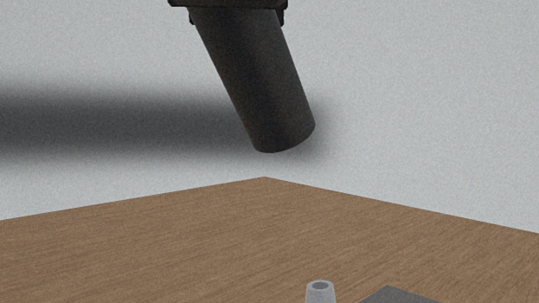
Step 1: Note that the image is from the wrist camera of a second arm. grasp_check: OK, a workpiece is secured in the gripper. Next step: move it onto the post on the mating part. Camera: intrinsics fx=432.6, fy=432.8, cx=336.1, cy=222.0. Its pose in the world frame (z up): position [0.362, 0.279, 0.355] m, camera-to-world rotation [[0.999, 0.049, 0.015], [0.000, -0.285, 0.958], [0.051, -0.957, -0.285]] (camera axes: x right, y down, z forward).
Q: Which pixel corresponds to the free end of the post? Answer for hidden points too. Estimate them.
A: [320, 285]
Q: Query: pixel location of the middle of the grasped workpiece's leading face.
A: [284, 134]
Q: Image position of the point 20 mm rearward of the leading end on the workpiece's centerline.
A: [238, 24]
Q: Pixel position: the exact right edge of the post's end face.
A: [333, 284]
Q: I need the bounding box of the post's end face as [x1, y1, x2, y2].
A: [306, 280, 333, 291]
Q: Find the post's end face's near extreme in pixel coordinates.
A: [320, 291]
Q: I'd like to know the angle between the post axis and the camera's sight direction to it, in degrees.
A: 65°
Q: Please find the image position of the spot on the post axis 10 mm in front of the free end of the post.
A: [318, 234]
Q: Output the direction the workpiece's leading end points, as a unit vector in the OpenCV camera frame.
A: [0.28, 0.73, 0.63]
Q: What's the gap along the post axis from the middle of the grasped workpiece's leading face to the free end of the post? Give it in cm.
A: 2.69 cm
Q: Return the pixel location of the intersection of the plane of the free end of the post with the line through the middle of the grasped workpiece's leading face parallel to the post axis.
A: [291, 271]
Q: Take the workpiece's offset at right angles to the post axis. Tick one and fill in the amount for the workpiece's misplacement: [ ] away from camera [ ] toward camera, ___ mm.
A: Away from camera, 7.4 mm
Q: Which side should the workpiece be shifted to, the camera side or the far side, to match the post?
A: The camera side, 7.4 mm.
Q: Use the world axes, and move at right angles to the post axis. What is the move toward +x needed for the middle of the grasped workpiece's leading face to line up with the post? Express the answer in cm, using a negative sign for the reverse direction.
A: +0.61
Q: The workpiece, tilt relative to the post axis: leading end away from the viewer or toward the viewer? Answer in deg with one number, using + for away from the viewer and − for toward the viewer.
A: +23
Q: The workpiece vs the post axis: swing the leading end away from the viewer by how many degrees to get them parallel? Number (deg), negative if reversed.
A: -23
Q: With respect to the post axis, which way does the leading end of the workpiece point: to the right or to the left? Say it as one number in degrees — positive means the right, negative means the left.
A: +18
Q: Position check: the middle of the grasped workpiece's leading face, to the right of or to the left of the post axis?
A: Left
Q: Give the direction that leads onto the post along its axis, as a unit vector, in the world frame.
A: [0.06, 0.00, -1.00]
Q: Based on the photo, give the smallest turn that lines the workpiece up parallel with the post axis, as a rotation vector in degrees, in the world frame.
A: [-23, 16, -1]
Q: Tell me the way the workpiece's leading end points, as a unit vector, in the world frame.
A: [0.33, 0.39, -0.86]
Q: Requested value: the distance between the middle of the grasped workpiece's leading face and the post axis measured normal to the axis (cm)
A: 0.92 cm
